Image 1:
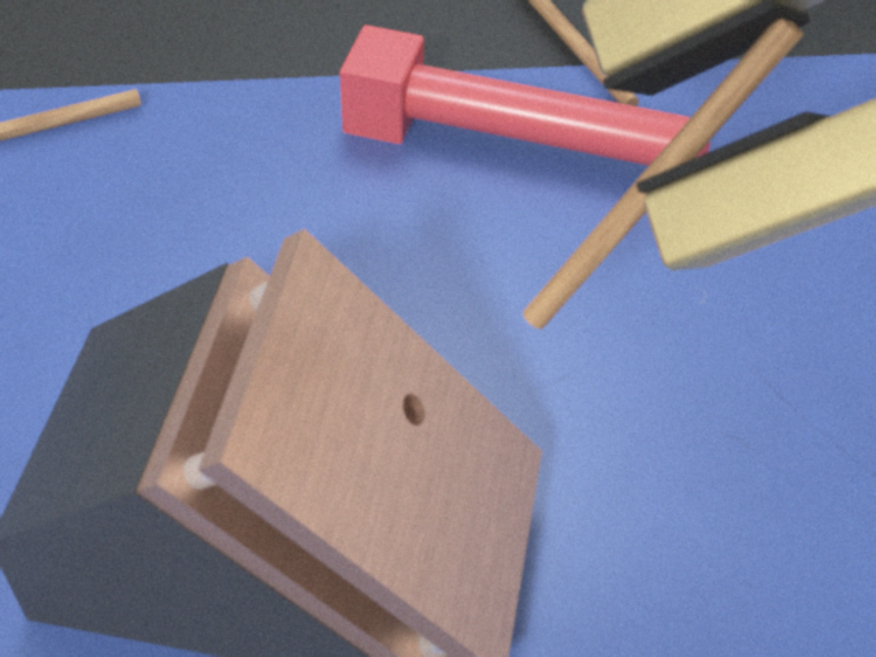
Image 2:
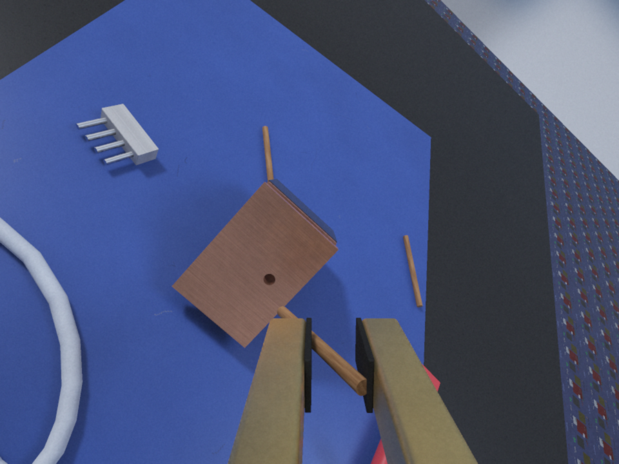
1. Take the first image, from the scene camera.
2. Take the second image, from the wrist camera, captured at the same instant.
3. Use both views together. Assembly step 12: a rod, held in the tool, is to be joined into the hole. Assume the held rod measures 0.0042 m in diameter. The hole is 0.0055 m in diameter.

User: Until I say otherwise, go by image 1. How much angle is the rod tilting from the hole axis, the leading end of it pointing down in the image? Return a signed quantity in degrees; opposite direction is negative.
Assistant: 25
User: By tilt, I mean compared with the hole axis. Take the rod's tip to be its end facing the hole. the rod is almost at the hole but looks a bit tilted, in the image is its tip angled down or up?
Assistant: its tip is angled down.
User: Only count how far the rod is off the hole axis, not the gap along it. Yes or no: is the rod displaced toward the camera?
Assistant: No
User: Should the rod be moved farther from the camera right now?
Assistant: No
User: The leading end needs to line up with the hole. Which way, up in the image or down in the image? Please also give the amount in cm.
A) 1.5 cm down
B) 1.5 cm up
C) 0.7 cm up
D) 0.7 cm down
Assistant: D
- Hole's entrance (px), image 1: (413, 409)
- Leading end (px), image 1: (533, 319)
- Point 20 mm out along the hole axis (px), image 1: (511, 376)
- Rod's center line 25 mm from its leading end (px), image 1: (633, 204)
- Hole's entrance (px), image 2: (269, 279)
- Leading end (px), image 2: (282, 311)
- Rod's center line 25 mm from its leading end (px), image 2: (308, 335)
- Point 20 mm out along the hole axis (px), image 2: (263, 294)
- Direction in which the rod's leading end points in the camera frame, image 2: [-0.42, -0.13, 0.90]
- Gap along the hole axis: 2.3 cm
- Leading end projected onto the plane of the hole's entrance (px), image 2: (286, 292)
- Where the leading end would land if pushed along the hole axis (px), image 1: (422, 360)
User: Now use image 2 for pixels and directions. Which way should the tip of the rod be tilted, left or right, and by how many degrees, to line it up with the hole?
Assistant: Right, 24 degrees
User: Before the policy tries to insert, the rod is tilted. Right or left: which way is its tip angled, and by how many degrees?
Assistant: Left, 24 degrees
